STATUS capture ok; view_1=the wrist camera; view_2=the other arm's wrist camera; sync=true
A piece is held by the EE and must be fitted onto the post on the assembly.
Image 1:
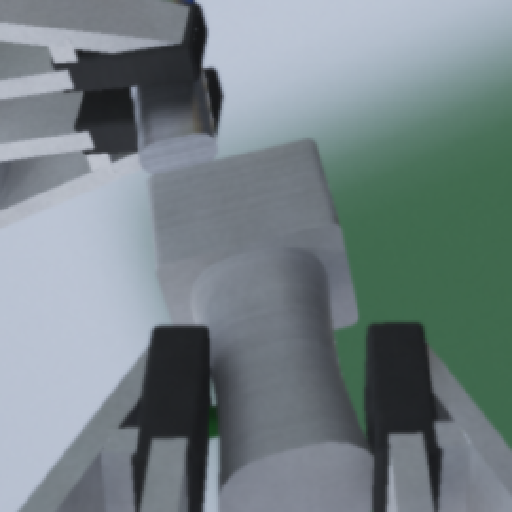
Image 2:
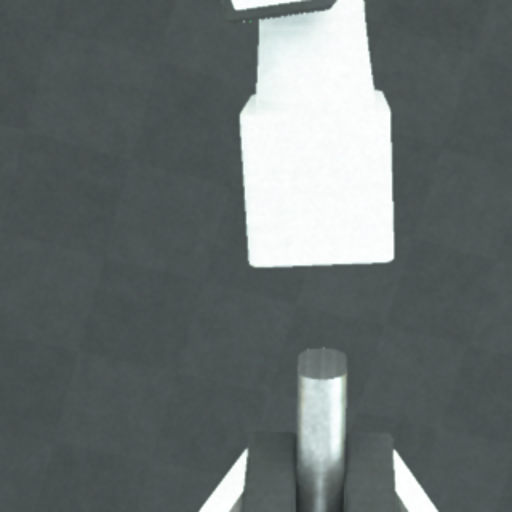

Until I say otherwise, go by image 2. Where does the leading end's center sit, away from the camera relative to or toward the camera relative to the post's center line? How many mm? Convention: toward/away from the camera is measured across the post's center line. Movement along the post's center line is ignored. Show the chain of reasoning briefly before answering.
Image 2: leading end at (322, 242), post at (322, 363)
Image 1: leading end at (242, 205), post at (179, 154)
Let g be the gap along the axis, d the offset away from image 2's camera, and s the offset to the right in image 2
s ≈ -0.2 mm
In image 2 it looks 13.7 mm out along the axis: 0.94 g + 0.35 d = 13.7
In image 1 it looks 6.4 mm across the axis (right is positive): 1.0 d + 0.1 s = 6.4
Solving: g = 12.2 mm, d = 6.4 mm
=> away, 6.4 mm

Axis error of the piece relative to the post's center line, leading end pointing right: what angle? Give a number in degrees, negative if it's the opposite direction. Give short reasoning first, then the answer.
Leading end at (322, 242)
20 mm back along its center line: (314, 64)
If it were straight, that would be at (325, 64)
The difference has a component of 11.2 px left
At about 9.19 px/mm, that's 11.2 / 9.19 = 1.2 mm
Its rear end leans asin(1.2 / 20) = 3° that way, so its leading end points right
=> 3

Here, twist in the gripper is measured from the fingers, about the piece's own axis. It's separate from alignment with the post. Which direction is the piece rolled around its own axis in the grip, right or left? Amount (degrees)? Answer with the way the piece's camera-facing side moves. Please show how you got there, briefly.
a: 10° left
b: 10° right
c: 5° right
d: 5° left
Across its leading end, its midline runs from (254, 245) to (389, 239)
Square in the fingers, that would run from (256, 242) to (389, 242)
So it's rolled about 10° right
=> b

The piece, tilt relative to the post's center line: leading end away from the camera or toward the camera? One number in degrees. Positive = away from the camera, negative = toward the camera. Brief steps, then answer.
Leading end at (322, 242)
20 mm back along its center line: (314, 64)
If it were straight, that would be at (325, 64)
The difference has a component of 0.0 px away from the camera
At about 0.79 px/mm, that's 0.0 / 0.79 = 0.0 mm
Its rear end leans asin(0.0 / 20) = 0° that way
=> 0
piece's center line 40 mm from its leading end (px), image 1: (296, 470)
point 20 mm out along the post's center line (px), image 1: (196, 265)
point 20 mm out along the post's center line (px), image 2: (325, 186)
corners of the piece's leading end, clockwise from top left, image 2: (260, 225), (385, 220), (394, 262), (248, 268)
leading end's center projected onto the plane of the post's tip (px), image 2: (320, 343)
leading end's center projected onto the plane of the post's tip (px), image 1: (229, 141)
